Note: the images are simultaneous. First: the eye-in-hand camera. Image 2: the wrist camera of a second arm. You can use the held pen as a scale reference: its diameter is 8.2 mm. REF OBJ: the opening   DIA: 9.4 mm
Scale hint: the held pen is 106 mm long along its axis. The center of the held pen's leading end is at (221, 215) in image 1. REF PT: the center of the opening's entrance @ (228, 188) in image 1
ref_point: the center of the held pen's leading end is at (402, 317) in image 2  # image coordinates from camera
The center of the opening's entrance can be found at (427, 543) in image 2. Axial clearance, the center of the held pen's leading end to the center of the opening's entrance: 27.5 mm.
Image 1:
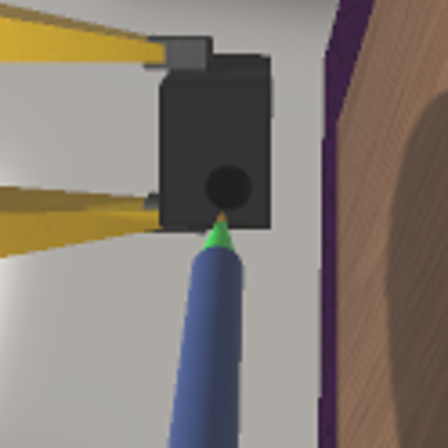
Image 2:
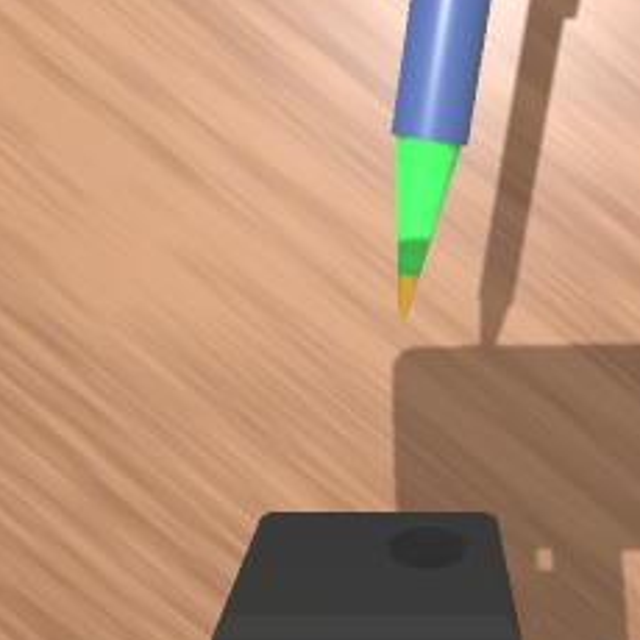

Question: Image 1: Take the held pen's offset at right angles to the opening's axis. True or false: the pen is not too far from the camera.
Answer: True
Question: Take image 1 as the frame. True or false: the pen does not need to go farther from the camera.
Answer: False
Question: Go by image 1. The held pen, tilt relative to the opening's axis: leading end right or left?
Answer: left
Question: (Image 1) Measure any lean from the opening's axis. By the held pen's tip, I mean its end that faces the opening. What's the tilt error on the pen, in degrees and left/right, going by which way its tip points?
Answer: 2° left
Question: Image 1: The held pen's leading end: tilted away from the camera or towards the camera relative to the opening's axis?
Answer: towards
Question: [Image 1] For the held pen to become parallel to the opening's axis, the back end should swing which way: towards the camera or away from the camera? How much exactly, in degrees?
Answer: towards, 8 deg
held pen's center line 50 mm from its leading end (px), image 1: (207, 390)
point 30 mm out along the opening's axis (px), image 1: (222, 234)
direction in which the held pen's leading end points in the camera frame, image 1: [0.00, -0.23, 0.97]
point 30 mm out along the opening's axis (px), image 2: (427, 294)
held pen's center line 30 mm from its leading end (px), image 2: (445, 35)
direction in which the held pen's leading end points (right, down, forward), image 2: [-0.15, 0.97, 0.18]
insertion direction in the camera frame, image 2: [0.00, 0.98, 0.20]
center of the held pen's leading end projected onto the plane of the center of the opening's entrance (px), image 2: (403, 544)
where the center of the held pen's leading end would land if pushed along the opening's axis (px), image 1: (227, 175)
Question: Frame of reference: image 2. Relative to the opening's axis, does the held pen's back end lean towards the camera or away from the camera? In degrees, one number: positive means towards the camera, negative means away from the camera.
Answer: 0
